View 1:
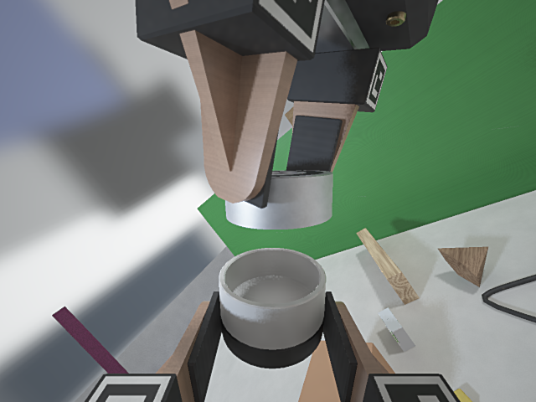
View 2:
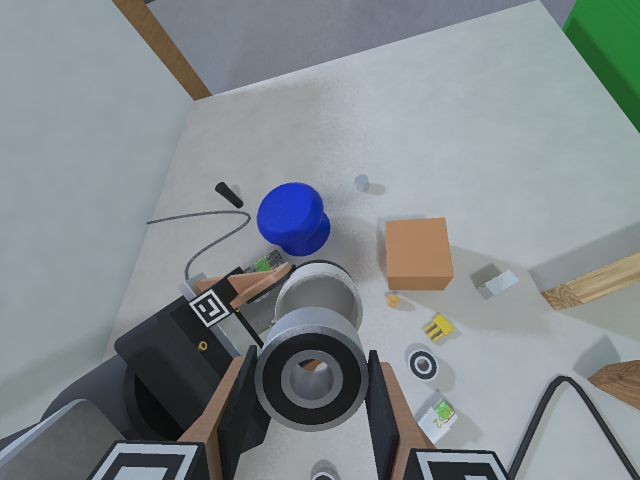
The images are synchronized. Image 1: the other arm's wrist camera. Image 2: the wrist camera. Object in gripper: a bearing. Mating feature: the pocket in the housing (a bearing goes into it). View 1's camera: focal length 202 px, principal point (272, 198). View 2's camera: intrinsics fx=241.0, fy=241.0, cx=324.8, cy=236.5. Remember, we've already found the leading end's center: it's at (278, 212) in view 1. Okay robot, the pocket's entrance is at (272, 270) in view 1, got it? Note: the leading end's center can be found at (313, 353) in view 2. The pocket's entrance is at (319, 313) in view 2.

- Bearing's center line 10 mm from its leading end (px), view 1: (278, 185)
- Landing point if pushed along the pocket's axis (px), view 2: (314, 321)
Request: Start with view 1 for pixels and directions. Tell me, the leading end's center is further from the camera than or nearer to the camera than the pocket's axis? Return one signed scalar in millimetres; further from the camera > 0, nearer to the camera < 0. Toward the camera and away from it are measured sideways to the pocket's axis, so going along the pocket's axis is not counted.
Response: -4.2
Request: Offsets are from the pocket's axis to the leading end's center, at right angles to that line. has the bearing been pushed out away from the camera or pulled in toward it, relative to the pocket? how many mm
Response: pulled in toward the camera, 4.2 mm
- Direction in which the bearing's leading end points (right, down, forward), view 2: [-0.02, -0.10, 0.99]
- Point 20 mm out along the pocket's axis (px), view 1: (272, 223)
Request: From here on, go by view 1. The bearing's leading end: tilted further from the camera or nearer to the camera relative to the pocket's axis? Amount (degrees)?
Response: Nearer, 1°
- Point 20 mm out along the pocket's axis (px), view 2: (319, 335)
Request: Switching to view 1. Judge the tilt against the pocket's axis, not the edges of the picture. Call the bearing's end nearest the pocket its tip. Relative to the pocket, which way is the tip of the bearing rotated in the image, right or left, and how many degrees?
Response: Right, 2 degrees
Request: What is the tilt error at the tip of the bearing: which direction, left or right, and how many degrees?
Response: Right, 2°
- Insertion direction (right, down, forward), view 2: [-0.02, -0.13, 0.99]
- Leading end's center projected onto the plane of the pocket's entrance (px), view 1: (278, 276)
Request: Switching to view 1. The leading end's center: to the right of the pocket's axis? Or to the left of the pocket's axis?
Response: Right
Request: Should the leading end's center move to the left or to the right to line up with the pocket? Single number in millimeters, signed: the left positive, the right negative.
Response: 2.3
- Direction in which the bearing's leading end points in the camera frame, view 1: [0.03, 0.98, 0.18]
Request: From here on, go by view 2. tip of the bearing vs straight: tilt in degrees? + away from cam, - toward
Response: +2°
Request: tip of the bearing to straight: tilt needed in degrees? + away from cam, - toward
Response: -2°
